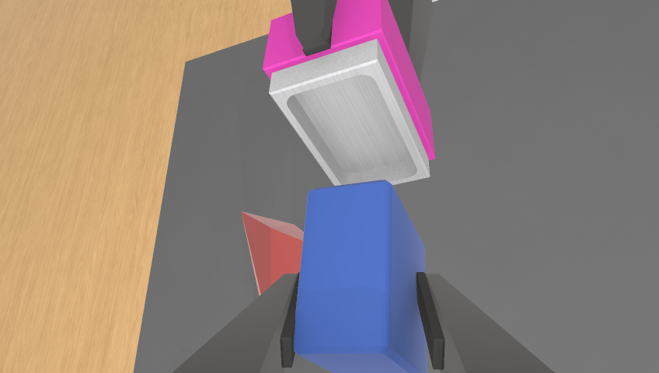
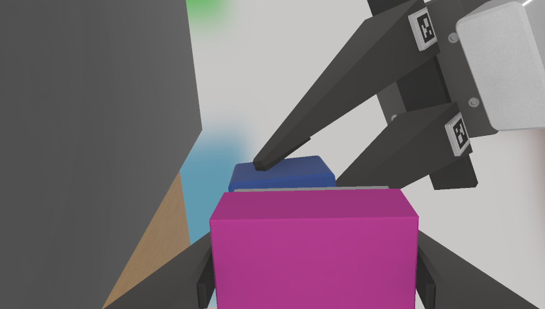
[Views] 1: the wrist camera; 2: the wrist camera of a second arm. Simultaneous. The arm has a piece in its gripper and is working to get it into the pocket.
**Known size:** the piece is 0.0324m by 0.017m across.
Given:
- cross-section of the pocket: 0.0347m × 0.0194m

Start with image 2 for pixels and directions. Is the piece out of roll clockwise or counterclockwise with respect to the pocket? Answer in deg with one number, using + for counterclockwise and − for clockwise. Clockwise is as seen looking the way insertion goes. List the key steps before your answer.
Across its leading end, its midline runs from [233, 210] to [334, 200]
Matched to the pocket, that would run from [233, 208] to [334, 202]
So it's rolled about 3° clockwise
Final answer: -3

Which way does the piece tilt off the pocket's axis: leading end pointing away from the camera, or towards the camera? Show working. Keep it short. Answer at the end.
Leading end at [284, 205]
30 mm back along its center line: [279, 182]
If it were straight, that would be at [287, 175]
The difference has a component of 6.3 px away from the camera
At about 2.57 px/mm, that's 6.3 / 2.57 = 2.5 mm
Its tail end leans asin(2.5 / 30) = 5° that way, so its leading end points towards the camera
Final answer: Towards

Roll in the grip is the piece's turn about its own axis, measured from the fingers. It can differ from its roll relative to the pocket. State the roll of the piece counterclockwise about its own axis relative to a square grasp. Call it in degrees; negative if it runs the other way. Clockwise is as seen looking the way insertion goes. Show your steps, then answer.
Across its leading end, its midline runs from [233, 210] to [334, 200]
Square in the fingers, that would run from [238, 225] to [330, 185]
So it's rolled about 18° counterclockwise
Final answer: 18
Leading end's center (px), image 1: [371, 218]
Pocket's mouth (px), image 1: [356, 139]
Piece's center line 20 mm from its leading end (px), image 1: [368, 310]
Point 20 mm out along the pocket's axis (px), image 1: [355, 214]
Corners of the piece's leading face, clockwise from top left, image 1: [311, 188], [386, 179], [420, 242], [359, 247]
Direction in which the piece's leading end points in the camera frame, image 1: [0.07, -0.87, 0.49]
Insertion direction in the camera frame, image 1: [0.04, -0.80, 0.59]
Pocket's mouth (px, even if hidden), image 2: [311, 229]
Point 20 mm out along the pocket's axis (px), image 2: [309, 201]
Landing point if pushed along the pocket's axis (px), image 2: [281, 228]
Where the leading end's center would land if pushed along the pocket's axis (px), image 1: [370, 160]

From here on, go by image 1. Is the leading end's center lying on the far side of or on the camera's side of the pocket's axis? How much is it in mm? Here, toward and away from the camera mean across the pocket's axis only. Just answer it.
7.1 mm to the far side

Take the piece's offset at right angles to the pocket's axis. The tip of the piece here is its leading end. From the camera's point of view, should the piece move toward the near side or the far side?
Toward the near side.
